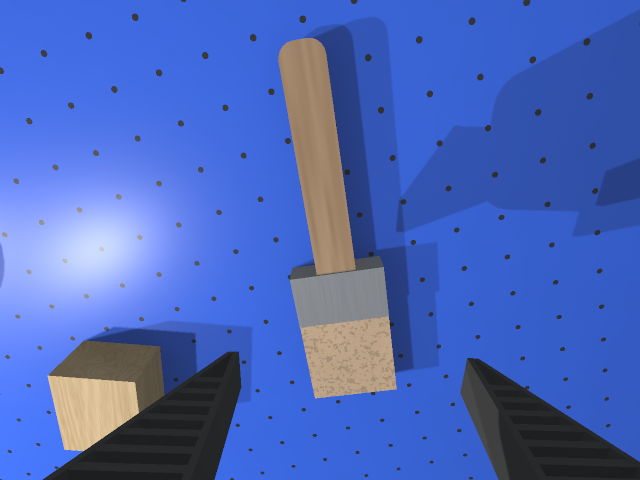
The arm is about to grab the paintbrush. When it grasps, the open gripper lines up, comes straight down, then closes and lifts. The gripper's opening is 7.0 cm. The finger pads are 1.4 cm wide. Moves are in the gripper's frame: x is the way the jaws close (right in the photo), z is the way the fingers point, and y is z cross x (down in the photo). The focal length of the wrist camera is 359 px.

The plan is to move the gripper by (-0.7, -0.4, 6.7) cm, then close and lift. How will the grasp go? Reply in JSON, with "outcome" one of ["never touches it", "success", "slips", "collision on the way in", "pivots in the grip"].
{"outcome": "success"}

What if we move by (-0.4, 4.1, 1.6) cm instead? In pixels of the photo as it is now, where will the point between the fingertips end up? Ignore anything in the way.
(334, 429)
